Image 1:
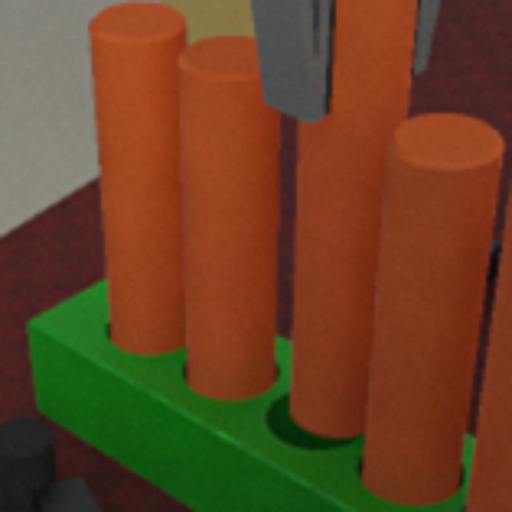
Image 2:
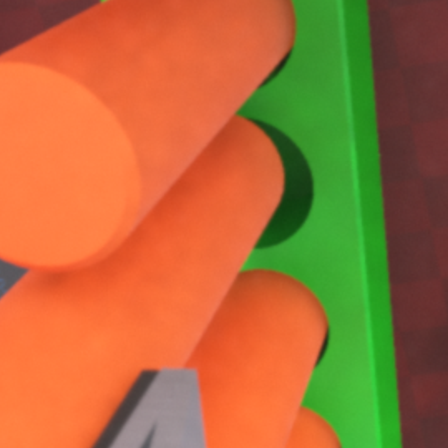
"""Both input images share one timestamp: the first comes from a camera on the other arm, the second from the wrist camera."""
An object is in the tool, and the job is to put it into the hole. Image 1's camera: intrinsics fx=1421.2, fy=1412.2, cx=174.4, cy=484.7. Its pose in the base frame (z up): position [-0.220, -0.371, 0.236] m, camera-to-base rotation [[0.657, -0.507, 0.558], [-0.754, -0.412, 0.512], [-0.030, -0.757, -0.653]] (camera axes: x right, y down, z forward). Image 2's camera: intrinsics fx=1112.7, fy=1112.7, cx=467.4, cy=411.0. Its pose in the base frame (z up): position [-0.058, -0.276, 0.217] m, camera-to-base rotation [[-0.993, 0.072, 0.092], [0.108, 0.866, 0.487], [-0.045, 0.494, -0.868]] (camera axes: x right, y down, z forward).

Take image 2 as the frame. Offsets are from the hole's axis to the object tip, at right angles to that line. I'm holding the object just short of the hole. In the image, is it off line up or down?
up

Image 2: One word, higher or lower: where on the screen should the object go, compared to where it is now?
lower

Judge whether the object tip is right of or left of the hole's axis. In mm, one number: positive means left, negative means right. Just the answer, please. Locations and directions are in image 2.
3.4

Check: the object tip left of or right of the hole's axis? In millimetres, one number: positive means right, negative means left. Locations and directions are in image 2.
-3.4

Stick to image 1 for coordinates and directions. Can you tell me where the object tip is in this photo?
[336, 412]

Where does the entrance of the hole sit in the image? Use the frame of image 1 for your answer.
[317, 418]

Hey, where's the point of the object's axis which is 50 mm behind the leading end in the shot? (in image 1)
[346, 225]

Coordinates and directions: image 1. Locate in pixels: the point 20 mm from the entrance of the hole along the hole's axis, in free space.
[320, 348]

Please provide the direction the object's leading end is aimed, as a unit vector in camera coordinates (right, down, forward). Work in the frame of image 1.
[0.03, 0.76, 0.65]

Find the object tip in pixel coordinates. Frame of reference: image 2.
[223, 171]

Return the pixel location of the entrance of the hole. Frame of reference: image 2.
[246, 185]

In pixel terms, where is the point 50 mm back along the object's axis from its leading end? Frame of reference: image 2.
[135, 286]

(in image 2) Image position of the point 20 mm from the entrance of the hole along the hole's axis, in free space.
[218, 224]

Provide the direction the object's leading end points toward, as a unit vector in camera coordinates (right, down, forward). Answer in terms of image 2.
[0.04, -0.49, 0.87]

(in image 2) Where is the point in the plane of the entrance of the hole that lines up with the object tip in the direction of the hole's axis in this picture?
[225, 168]

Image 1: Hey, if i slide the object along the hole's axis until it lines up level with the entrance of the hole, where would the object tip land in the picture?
[336, 417]
